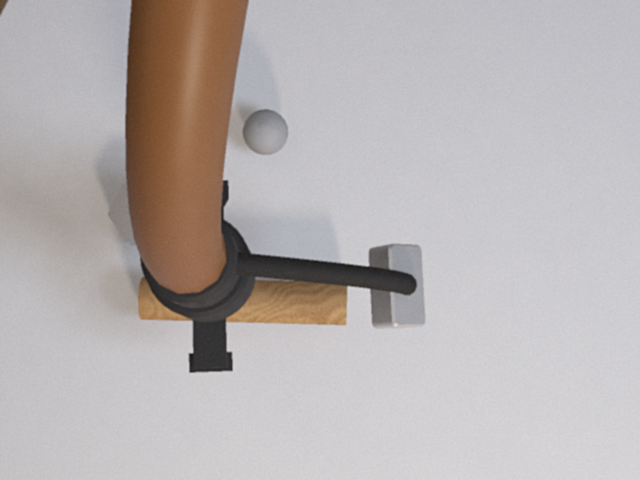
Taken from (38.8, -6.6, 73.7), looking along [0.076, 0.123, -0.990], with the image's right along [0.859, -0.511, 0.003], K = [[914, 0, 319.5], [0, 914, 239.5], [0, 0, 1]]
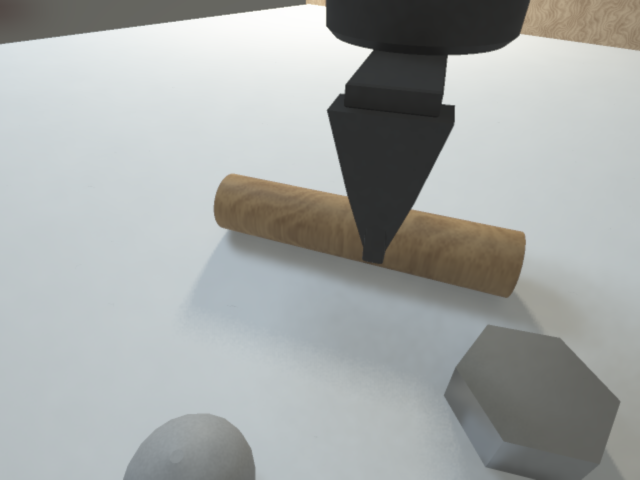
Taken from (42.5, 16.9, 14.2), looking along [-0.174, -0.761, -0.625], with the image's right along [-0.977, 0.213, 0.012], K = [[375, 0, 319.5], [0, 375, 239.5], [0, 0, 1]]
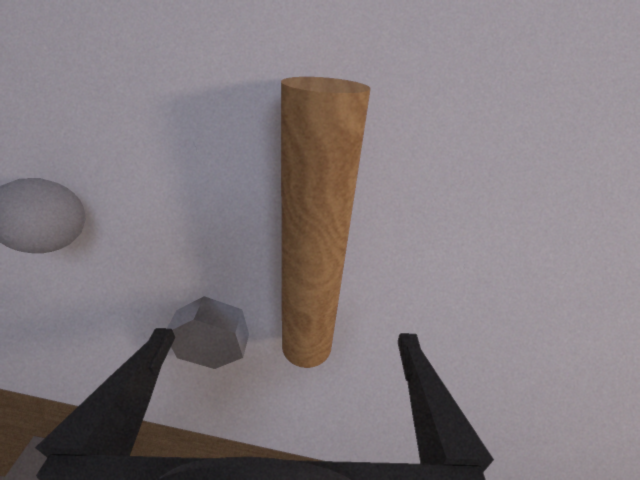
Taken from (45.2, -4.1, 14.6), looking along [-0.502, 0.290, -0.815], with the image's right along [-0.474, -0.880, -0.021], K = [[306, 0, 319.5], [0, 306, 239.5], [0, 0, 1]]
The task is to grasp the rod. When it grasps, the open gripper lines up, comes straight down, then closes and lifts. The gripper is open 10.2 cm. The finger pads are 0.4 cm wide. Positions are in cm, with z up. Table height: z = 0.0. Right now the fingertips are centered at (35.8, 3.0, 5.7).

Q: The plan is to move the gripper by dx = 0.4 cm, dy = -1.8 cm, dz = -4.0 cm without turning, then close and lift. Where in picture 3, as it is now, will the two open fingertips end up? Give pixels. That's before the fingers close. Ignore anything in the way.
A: (225, 257) and (414, 260)

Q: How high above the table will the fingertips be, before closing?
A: 1.7 cm

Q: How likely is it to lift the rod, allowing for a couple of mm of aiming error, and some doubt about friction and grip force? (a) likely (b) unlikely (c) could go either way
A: a

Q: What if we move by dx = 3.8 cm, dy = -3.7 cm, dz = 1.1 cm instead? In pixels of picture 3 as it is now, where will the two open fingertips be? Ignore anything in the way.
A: (162, 263) and (472, 269)

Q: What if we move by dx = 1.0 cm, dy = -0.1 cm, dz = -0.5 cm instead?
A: (163, 309) and (388, 313)

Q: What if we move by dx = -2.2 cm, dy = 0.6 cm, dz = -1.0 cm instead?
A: (204, 343) and (398, 348)

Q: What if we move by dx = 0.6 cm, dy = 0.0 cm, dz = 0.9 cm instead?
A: (155, 342) and (397, 347)

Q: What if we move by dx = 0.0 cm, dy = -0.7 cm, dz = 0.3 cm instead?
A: (184, 333) and (415, 337)

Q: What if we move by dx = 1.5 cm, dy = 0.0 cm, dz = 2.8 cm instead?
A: (113, 373) and (398, 380)
